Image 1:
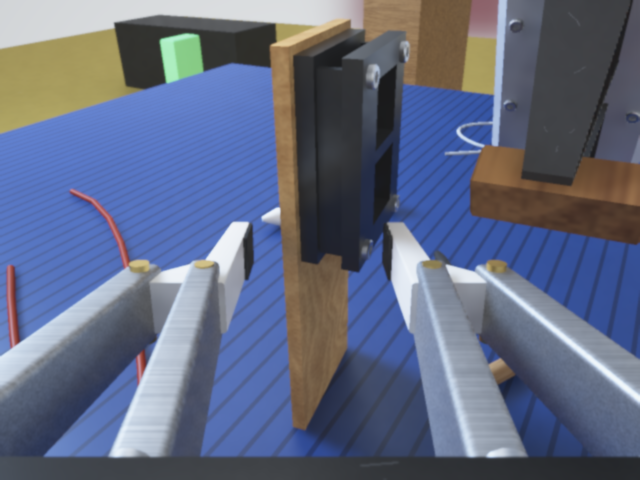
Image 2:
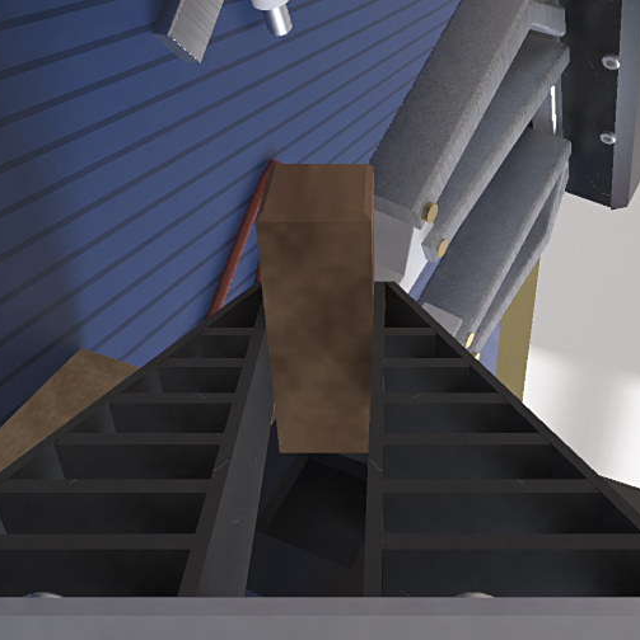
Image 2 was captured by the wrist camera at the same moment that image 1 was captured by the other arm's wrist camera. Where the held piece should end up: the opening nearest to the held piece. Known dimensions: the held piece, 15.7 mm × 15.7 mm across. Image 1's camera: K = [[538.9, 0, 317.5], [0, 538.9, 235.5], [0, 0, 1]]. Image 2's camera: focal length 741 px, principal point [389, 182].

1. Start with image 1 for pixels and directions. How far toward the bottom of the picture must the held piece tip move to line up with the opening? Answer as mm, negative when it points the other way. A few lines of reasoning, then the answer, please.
Tip at [475, 180], opening at [383, 183]
Gap along the axis ≈ 29.2 mm
Pushed straight in, it lands at [384, 168]
Its miss has a component of 14.8 px toward the top of the picture
Scale that way ≈ 3.05 px/mm
Offset = 14.8 / 3.05 = 4.9 mm
So: +4.9

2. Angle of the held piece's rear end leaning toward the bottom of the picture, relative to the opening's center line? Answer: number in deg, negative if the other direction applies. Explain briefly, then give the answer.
Tip at [475, 180]
30 mm back along its center line: [580, 196]
If it were straight, that would be at [580, 193]
The difference has a component of 2.6 px toward the bottom of the picture
At about 3.47 px/mm, that's 2.6 / 3.47 = 0.7 mm
Its rear end leans asin(0.7 / 30) = 1° that way, so its tip points toward the top of the picture
So: +1

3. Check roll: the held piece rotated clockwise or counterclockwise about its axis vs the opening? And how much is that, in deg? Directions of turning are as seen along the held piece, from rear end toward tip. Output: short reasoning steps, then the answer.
Across its tip, its midline runs from [469, 195] to [481, 164]
Matched to the opening, that would run from [470, 188] to [480, 172]
So it's rolled about 23° counterclockwise
So: 23° counterclockwise

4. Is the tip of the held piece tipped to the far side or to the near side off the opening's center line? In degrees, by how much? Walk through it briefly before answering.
If it were straight, the held piece would be seen about 86° from end-on
It's seen about 81° from end-on
Its rear end leans 86 - 81 = 5° to the near side, so its tip points to the far side
So: 5° to the far side
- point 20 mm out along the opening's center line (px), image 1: [443, 191]
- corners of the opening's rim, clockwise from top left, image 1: [392, 141], [389, 199], [372, 226], [375, 164]
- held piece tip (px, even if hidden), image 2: [330, 419]
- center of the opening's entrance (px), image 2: [326, 500]
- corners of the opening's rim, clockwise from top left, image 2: [304, 442], [396, 473], [351, 569], [252, 529]
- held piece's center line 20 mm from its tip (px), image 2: [325, 332]
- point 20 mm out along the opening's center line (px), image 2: [315, 438]
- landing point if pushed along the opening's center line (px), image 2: [344, 514]

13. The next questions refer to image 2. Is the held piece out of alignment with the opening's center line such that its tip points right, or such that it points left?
left

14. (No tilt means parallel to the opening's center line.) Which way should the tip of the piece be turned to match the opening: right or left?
Right

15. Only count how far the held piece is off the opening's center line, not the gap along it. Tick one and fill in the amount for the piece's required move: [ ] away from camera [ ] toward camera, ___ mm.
Away from camera, 3.8 mm

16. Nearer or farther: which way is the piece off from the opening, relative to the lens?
Nearer
